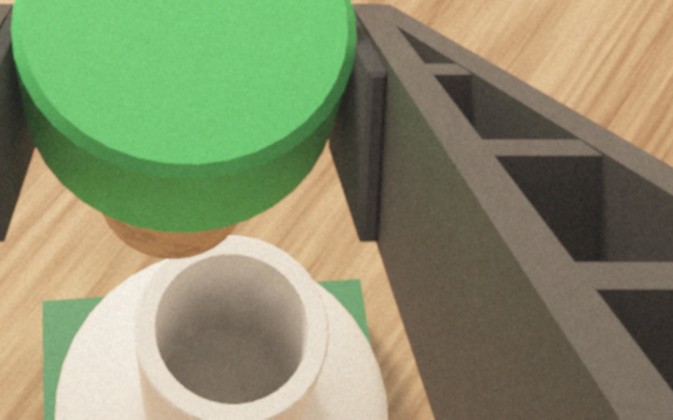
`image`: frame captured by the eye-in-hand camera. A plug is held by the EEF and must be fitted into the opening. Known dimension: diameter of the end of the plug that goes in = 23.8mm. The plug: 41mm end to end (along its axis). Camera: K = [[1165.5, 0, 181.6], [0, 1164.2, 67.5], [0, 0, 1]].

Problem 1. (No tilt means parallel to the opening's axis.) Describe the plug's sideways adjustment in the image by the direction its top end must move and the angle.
Left, 2°

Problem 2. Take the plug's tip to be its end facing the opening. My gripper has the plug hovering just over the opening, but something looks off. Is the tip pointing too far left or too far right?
Too far left.

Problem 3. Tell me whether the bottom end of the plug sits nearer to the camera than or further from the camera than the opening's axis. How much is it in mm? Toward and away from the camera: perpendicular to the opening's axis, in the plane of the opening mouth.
further, 3.5 mm

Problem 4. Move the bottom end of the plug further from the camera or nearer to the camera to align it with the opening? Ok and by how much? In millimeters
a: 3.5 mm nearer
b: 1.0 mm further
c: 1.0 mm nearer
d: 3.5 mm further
a

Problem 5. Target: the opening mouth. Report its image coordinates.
(231, 326)

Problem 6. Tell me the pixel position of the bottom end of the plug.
(172, 188)

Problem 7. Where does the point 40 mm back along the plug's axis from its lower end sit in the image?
(184, 23)

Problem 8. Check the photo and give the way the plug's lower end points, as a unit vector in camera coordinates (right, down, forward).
[-0.04, 0.49, 0.87]

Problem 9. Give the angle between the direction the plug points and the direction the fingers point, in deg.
47°

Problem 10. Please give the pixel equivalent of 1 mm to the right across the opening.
6.3

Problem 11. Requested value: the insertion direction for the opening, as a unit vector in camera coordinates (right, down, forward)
[0.00, 0.49, 0.87]

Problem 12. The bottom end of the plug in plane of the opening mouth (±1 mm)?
no

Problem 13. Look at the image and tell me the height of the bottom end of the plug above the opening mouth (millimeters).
45.2 mm

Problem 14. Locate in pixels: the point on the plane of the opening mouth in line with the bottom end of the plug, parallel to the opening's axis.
(174, 302)

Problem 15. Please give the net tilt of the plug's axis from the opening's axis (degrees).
2°
